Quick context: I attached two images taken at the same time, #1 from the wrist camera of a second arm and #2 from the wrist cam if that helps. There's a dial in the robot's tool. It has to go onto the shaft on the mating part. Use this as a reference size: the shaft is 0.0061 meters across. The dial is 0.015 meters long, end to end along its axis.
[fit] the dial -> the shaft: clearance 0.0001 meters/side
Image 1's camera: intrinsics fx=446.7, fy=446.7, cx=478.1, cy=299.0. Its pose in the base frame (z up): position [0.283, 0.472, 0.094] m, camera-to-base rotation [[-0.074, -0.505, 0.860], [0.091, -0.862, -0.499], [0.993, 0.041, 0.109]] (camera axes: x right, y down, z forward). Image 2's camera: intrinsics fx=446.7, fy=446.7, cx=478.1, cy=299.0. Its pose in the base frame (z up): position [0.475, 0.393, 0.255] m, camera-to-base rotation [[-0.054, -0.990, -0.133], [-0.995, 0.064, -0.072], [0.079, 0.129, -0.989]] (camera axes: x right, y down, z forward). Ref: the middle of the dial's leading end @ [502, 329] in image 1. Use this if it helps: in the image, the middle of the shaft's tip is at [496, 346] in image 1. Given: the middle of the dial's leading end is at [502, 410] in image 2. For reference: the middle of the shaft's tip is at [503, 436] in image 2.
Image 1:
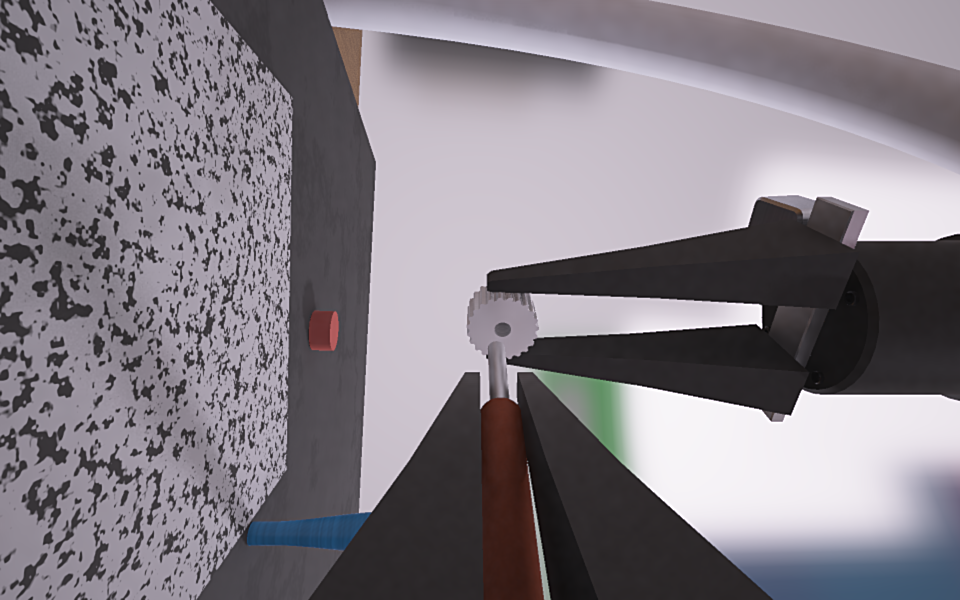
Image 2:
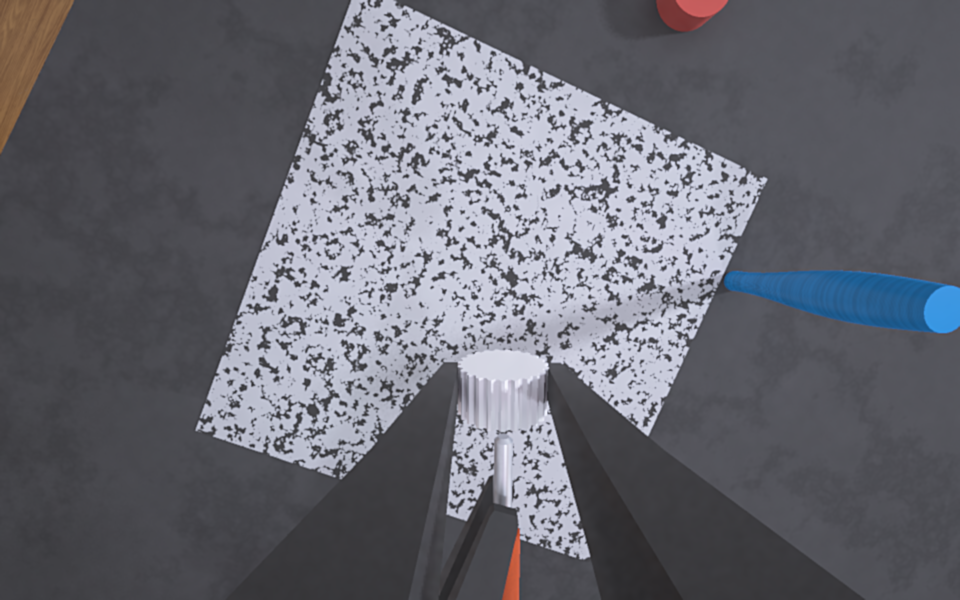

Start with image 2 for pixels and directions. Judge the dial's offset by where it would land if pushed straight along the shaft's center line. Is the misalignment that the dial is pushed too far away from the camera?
No

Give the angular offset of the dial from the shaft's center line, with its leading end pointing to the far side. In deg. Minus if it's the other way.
0

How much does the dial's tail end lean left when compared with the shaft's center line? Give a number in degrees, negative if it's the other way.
0

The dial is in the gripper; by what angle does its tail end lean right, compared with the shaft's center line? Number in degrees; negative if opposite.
0
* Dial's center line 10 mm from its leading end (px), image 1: [501, 316]
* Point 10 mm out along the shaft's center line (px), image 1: [495, 331]
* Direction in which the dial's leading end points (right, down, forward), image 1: [0.00, 0.46, -0.89]
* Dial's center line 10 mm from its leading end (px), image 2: [502, 380]
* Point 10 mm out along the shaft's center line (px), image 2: [503, 407]
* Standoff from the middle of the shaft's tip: 10 mm
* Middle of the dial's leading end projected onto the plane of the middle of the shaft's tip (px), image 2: [501, 440]
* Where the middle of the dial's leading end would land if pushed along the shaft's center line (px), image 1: [504, 344]
